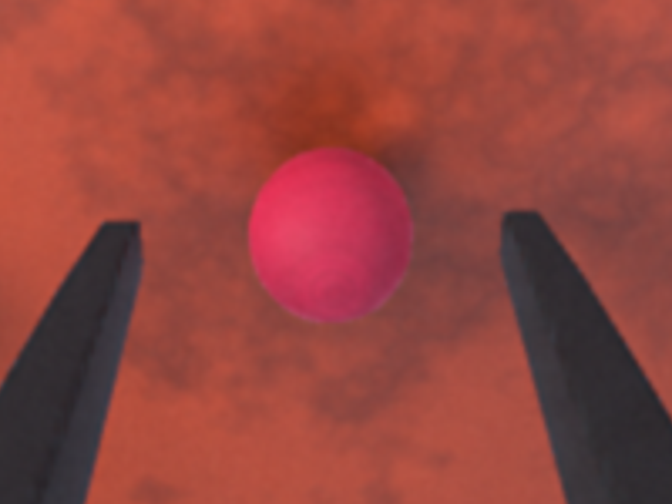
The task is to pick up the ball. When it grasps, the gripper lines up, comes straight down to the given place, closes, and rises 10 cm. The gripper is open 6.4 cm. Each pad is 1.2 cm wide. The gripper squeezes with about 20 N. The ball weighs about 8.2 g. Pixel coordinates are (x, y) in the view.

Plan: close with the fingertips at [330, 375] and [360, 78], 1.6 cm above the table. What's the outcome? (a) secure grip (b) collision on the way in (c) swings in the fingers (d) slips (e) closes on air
a
